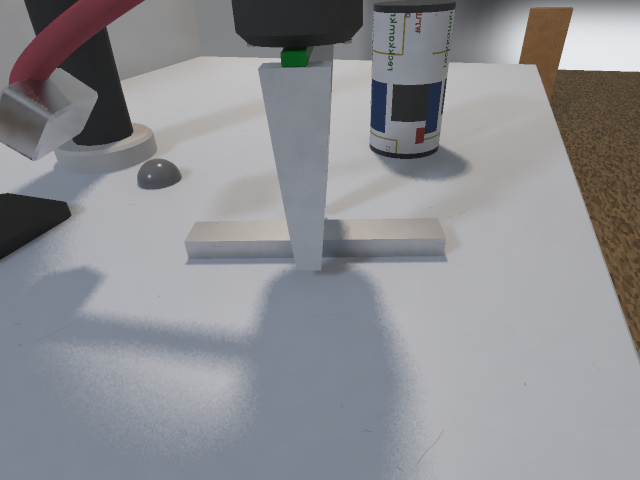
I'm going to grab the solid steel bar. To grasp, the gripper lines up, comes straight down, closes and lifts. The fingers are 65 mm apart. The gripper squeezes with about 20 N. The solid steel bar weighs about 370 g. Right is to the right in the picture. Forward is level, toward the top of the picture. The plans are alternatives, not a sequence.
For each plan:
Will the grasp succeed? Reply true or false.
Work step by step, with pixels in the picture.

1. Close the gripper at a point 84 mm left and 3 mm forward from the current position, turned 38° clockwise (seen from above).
Open fingertips: [133, 260] and [221, 216]
Their height above the table: 7 mm
Way in: clear.
The fingers overlap it by 5 mm from their tips.
They only catch its edge, so the first finger pushes it aside.
Answer: false

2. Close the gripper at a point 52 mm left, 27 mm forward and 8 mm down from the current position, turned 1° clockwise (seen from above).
Open fingertips: [227, 253] and [248, 204]
Their height above the table: 0 mm
Way in: a finger hits the solid steel bar at [230, 240].
Answer: false

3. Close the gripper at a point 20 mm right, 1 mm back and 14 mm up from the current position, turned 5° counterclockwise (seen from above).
Open fingertips: [340, 190] and [349, 243]
Their height above the table: 22 mm
Way in: clear.
Between the pads: nothing. They close 9 mm short of it.
Answer: false

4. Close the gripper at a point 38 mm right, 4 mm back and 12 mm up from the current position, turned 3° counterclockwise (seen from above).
Open fingertips: [369, 195] and [383, 250]
Their height above the table: 19 mm
Way in: clear.
Between the pads: nothing. They close 7 mm short of it.
Answer: false
